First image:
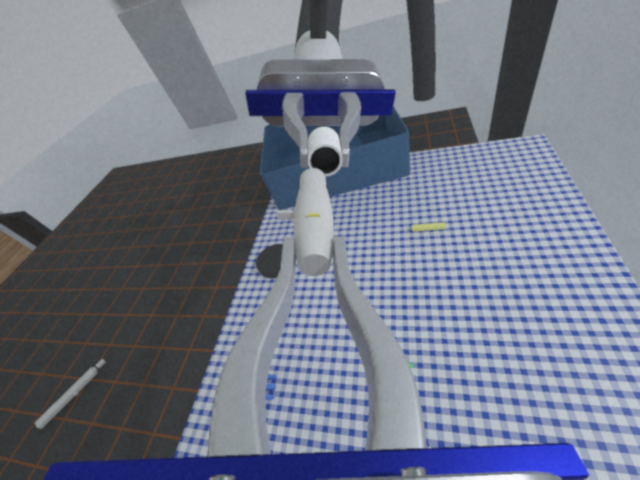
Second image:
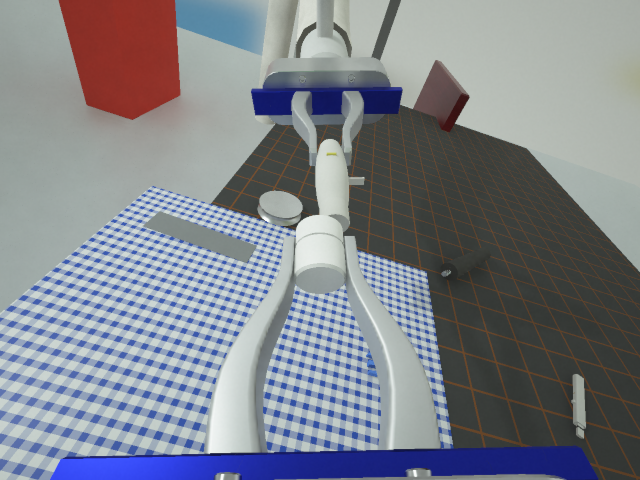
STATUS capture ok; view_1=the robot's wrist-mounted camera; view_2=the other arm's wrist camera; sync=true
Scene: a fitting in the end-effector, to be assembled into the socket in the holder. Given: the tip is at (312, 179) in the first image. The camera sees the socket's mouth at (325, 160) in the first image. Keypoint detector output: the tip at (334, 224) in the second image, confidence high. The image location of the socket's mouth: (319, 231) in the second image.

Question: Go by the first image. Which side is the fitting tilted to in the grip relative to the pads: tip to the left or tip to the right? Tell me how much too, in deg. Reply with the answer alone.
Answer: 0 degrees
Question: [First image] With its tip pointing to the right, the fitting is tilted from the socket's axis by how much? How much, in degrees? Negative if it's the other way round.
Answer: 0
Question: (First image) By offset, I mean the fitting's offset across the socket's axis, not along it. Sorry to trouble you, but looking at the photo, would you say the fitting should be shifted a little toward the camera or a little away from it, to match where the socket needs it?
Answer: toward
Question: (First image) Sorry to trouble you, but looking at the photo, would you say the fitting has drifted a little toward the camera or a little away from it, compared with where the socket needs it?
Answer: away
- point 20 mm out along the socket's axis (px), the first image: (326, 180)
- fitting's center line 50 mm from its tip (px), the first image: (314, 242)
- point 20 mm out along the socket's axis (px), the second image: (318, 199)
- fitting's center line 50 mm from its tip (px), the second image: (330, 160)
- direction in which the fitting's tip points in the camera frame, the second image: [0.02, 0.75, -0.66]
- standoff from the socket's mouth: 9 mm
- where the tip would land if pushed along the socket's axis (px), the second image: (335, 240)
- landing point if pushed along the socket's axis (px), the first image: (312, 170)
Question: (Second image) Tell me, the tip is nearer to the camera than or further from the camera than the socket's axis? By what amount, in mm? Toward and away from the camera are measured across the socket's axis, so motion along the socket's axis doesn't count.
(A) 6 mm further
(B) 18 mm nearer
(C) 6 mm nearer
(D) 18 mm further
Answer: A
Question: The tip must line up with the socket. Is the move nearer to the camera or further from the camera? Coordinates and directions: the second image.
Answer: nearer
